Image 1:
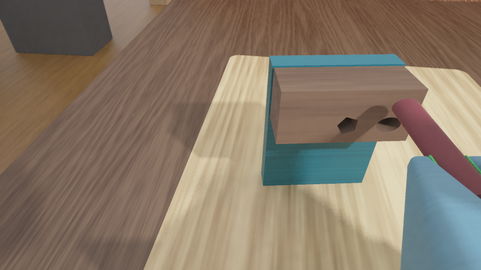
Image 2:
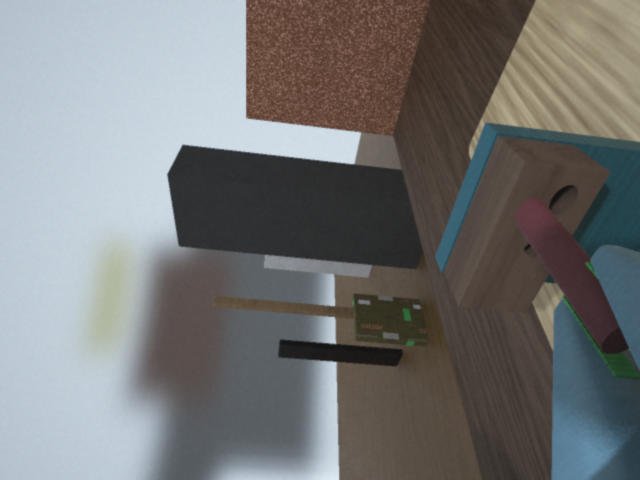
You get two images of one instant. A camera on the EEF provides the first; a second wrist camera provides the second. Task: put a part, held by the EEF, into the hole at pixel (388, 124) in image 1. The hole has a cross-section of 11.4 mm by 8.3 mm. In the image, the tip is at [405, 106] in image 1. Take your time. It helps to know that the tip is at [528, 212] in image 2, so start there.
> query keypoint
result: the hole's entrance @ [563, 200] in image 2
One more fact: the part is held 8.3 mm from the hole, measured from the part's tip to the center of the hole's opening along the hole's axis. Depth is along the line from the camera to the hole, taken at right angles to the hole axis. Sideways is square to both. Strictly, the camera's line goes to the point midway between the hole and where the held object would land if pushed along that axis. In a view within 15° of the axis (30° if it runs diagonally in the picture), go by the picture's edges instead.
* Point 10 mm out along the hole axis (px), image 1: [398, 138]
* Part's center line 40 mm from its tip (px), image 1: [461, 179]
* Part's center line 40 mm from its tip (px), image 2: [600, 307]
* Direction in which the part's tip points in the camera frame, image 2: [0.00, -0.62, 0.78]
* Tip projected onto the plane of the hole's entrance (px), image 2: [517, 199]
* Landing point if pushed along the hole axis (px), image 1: [396, 96]
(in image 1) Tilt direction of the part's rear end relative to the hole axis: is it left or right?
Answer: Left
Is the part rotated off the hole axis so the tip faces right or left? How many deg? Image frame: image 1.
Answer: Right, 2 deg
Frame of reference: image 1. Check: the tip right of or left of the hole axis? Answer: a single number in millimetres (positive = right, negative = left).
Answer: 9.6
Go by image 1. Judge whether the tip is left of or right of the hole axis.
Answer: Right
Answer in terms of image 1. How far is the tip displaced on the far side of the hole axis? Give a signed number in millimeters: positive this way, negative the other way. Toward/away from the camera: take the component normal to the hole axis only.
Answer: -11.8
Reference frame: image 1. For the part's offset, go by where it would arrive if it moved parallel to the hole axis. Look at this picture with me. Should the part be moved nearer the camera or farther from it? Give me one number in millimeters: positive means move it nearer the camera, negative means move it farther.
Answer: -11.8 mm
